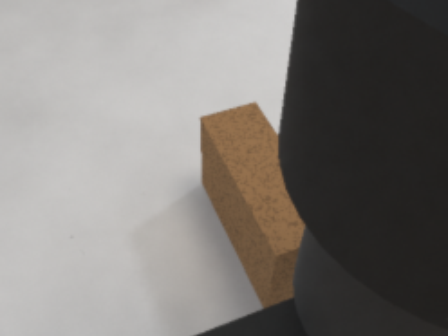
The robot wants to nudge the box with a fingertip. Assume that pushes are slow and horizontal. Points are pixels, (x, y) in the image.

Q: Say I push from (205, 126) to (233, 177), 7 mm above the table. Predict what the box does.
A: It slides along with almost no turn.
